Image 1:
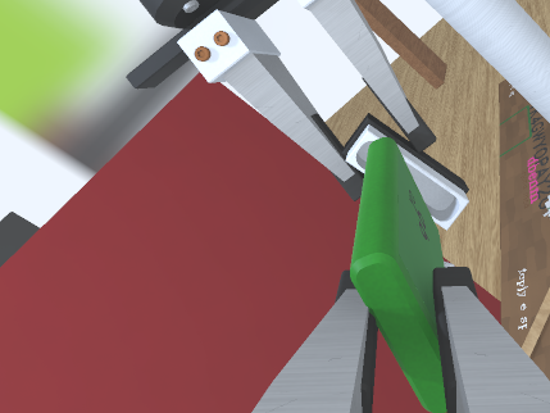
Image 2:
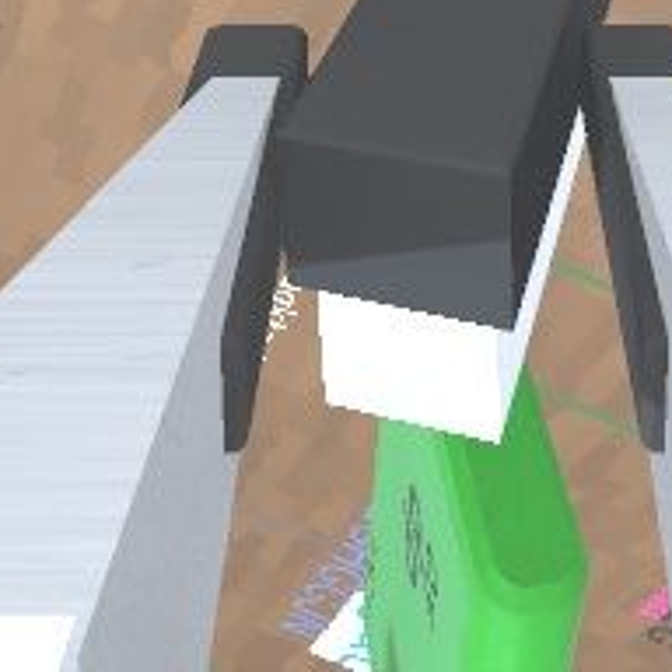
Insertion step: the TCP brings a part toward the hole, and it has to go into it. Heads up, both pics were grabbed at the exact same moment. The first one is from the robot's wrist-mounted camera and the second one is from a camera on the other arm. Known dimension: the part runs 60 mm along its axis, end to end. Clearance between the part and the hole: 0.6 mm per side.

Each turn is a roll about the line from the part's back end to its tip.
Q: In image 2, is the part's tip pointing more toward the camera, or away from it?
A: Toward
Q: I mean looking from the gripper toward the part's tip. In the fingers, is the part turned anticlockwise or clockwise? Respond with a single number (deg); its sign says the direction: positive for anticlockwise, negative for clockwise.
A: 23
